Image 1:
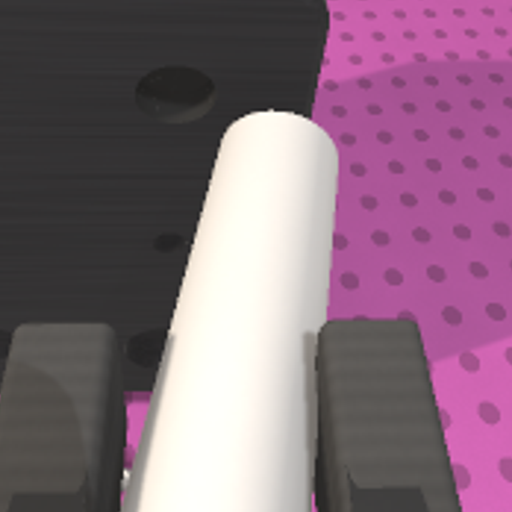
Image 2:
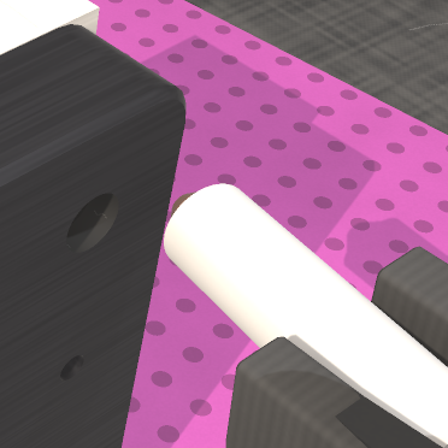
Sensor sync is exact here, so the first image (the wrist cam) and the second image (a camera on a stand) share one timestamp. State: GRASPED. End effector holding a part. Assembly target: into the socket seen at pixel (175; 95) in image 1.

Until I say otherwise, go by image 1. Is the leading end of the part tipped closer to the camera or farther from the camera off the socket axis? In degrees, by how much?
Farther, 8°

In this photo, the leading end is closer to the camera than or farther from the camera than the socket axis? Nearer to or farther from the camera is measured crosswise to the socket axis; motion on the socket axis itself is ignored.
Farther

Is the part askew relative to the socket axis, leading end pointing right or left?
Right
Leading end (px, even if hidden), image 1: [284, 127]
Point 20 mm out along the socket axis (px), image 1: [175, 207]
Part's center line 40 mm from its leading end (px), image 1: [238, 386]
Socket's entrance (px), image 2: [92, 223]
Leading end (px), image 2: [184, 205]
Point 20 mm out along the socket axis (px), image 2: [179, 289]
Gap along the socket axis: 6.3 mm
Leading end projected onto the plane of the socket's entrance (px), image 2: [157, 186]
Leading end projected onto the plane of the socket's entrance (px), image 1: [279, 96]
